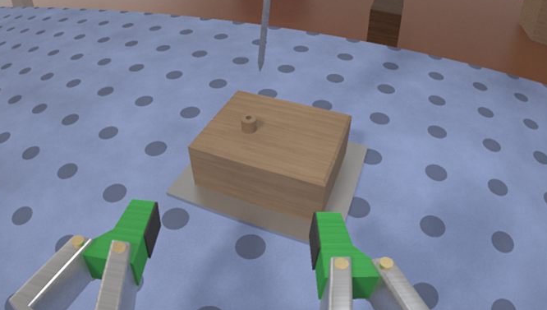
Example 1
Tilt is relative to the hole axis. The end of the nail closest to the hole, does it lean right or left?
It leans left.
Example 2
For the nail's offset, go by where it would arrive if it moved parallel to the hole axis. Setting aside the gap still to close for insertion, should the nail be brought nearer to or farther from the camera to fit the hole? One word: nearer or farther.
farther
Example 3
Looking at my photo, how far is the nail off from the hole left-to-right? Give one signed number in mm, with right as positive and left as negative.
+7 mm
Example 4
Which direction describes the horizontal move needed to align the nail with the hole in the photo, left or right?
Left
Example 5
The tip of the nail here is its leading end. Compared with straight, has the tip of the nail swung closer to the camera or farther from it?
closer
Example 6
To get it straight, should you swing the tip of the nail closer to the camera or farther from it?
farther
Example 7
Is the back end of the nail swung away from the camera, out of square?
Yes
